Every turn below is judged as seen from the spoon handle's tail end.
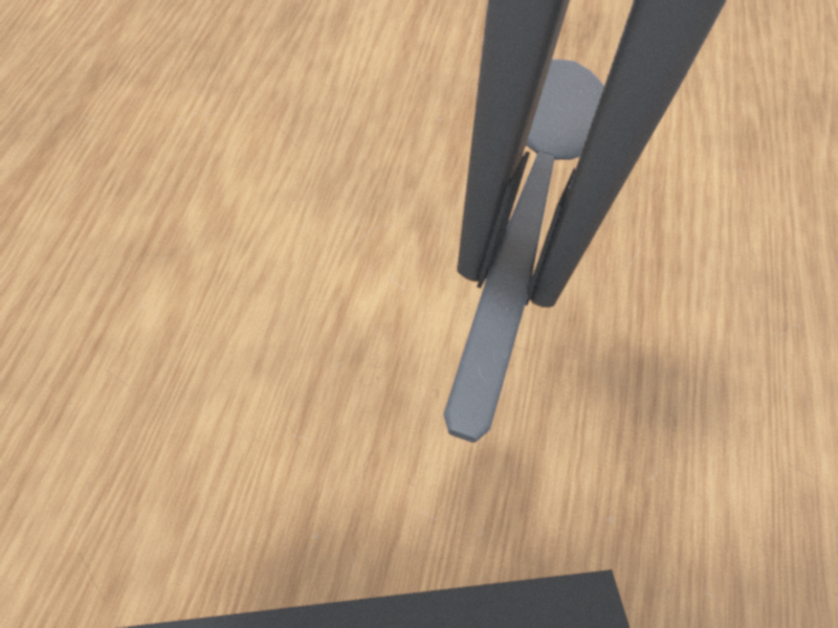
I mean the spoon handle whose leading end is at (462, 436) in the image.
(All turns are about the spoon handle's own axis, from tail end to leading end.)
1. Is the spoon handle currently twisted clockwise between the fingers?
no
